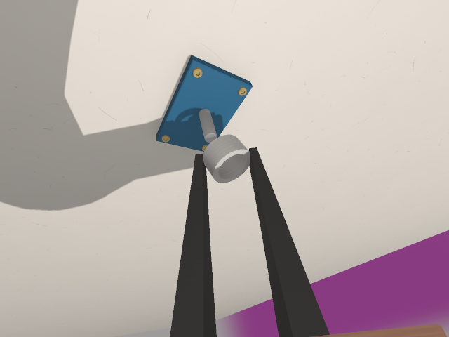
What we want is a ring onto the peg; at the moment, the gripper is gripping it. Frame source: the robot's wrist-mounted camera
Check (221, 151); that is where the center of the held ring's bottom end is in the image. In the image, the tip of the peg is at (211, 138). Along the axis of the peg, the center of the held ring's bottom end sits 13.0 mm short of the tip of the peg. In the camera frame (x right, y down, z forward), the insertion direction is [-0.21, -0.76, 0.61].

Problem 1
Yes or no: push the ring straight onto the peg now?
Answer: No. Swing the ring's rear end 16.9° left, pivoting on its leading end. Shift the ring 4 mm left. Then guide it straight on.
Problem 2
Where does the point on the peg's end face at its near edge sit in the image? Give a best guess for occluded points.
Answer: (210, 134)
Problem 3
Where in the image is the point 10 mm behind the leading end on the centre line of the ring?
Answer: (229, 162)
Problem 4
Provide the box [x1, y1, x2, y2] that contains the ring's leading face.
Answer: [202, 134, 239, 167]
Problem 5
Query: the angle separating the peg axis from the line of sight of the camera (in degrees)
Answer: 44.7°
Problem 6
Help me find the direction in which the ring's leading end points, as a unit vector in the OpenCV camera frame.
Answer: [-0.48, -0.66, 0.58]
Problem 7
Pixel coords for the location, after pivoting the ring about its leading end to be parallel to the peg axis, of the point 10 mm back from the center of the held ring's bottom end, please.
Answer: (224, 164)
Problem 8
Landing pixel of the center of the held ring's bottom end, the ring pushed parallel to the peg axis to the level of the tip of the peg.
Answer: (217, 137)
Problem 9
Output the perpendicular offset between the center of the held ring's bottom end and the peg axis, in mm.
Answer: 4 mm
